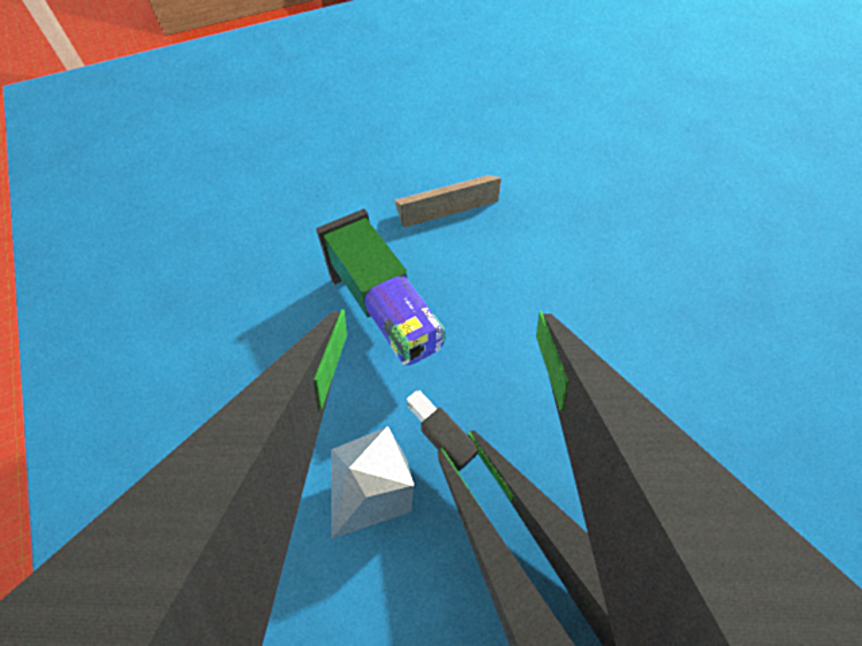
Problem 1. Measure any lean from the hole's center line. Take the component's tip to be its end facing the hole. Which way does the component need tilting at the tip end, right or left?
Right

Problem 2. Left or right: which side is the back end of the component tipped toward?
Right

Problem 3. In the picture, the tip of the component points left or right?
left

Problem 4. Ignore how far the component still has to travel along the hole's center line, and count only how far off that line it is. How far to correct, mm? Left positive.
-15.8 mm

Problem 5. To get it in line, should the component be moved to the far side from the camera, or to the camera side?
To the camera side, 4.3 mm.

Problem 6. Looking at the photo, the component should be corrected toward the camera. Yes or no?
Yes

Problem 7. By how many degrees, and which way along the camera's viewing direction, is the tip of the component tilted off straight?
8° toward the camera

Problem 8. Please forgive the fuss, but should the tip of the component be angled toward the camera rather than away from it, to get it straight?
No

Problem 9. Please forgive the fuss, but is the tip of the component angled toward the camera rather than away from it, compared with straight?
Yes
